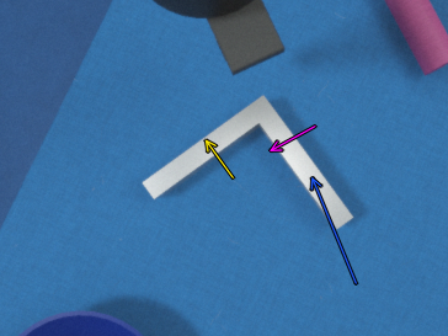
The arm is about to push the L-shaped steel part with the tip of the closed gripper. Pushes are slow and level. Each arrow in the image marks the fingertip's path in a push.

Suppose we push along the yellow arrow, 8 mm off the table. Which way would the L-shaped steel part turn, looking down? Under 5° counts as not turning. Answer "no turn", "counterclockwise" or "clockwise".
clockwise
